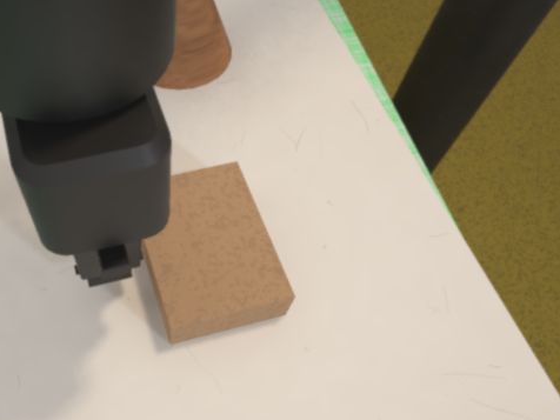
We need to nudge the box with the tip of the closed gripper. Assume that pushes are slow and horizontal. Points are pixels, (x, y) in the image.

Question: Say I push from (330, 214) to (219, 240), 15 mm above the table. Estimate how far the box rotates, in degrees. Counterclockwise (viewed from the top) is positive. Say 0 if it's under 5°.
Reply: 0
